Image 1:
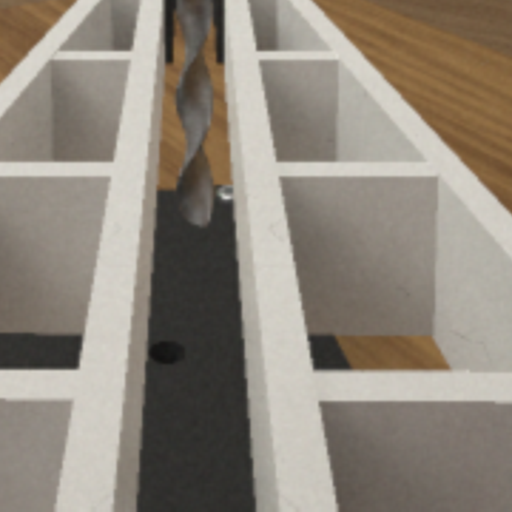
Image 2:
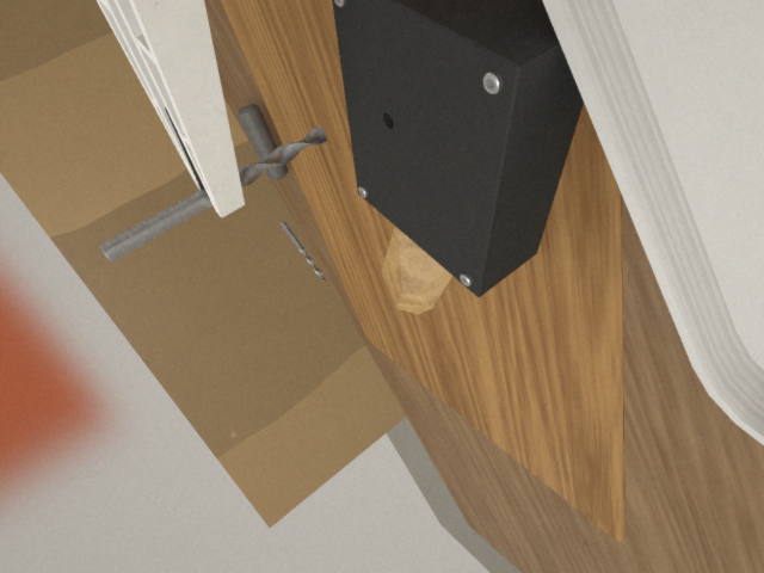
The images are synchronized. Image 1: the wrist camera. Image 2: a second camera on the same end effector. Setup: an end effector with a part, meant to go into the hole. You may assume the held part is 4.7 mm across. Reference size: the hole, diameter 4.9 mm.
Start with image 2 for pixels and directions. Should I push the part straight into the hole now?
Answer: Not yet. Move the part 5.4 mm toward the bottom of the picture and 1.3 mm to the far side. Then slide it straight in.
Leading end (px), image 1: [194, 218]
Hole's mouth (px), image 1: [167, 352]
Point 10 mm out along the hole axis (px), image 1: [167, 280]
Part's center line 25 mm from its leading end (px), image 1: [194, 20]
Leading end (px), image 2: [323, 133]
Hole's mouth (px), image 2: [388, 120]
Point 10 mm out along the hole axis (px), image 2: [361, 135]
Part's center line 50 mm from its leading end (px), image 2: [155, 225]
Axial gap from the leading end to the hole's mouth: 20.7 mm
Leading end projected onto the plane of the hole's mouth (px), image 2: [381, 102]
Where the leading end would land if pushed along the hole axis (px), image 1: [193, 373]
